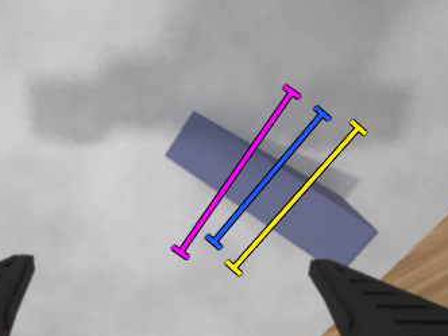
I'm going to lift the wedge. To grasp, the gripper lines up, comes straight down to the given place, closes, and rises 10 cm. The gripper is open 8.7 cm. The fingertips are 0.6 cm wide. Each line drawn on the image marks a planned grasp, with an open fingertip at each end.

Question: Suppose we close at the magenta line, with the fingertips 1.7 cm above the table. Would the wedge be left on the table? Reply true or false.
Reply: true
